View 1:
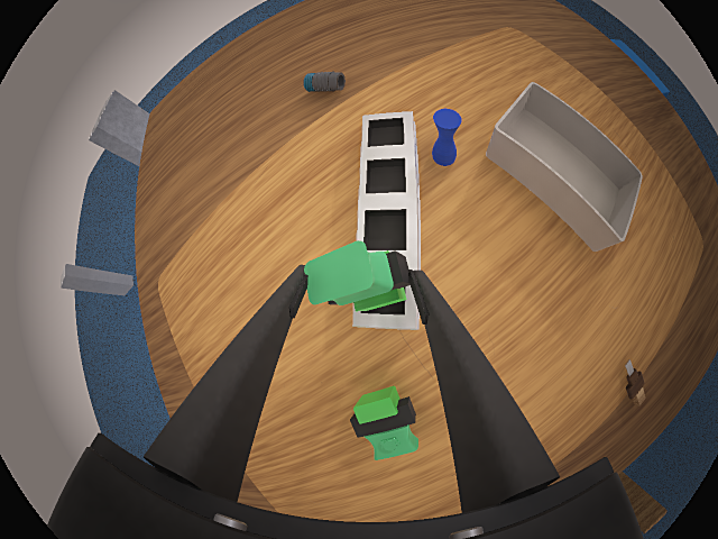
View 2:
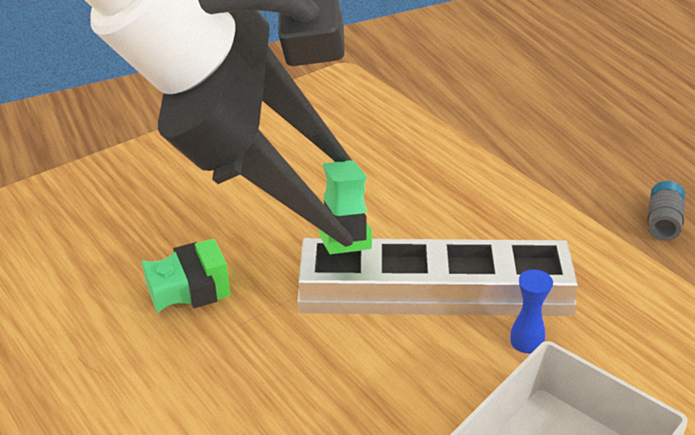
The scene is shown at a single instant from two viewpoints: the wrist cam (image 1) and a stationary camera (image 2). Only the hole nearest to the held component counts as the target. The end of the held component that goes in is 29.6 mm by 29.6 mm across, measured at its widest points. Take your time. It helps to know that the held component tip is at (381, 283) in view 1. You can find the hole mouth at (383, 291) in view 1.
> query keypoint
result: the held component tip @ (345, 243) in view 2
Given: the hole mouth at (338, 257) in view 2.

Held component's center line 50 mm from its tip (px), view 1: (337, 274)
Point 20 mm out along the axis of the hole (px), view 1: (378, 290)
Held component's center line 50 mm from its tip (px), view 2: (344, 173)
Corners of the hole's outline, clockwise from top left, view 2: (317, 243), (360, 244), (359, 272), (315, 272)
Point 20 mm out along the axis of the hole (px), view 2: (338, 235)
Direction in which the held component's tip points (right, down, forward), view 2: [0.01, 0.92, 0.39]
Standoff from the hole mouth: 1.33 cm
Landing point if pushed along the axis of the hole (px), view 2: (345, 258)
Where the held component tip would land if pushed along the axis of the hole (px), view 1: (384, 285)
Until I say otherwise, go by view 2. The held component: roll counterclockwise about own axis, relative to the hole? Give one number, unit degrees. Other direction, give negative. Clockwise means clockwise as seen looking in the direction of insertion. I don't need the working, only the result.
16
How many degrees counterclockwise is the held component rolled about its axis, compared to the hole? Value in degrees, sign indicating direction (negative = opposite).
16
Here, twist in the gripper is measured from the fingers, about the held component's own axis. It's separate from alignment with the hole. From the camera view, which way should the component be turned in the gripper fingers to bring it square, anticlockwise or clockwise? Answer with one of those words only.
clockwise
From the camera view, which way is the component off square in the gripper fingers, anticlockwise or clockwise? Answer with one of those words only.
anticlockwise
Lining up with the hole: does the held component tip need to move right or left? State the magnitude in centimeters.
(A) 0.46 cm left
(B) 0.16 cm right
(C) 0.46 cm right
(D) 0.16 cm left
A
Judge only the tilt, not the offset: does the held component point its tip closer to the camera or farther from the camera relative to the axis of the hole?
Closer
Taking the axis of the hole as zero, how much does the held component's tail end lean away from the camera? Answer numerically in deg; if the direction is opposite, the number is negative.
15
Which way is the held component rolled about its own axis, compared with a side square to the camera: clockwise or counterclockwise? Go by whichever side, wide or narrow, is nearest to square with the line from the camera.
Counterclockwise
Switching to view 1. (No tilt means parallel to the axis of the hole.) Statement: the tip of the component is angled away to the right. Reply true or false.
true
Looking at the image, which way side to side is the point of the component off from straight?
Right
